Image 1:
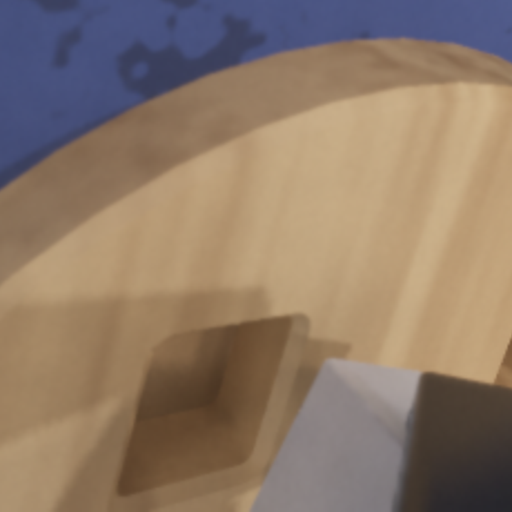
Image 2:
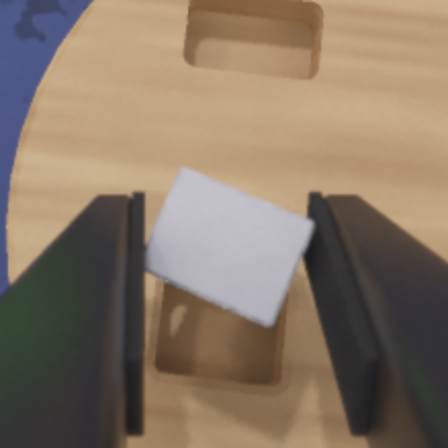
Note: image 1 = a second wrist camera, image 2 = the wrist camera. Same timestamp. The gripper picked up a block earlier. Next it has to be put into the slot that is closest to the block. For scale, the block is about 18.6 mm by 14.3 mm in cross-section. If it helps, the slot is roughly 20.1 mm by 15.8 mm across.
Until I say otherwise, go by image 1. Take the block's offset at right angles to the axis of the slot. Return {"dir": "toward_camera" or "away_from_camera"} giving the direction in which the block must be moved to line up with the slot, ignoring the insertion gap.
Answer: {"dir": "toward_camera"}
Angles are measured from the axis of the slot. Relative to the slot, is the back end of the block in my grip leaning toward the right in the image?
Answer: Yes
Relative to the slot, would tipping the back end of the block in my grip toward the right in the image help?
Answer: No
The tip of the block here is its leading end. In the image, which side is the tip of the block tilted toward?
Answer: Left
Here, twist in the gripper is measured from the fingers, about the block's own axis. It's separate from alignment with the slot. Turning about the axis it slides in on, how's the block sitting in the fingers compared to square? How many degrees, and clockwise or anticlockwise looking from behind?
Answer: 24 degrees clockwise
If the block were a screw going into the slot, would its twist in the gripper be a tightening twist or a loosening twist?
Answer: It would be a tightening twist of 24 degrees.
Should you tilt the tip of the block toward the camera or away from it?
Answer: toward
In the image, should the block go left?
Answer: Yes
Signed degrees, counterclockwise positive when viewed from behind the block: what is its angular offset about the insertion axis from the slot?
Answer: -17
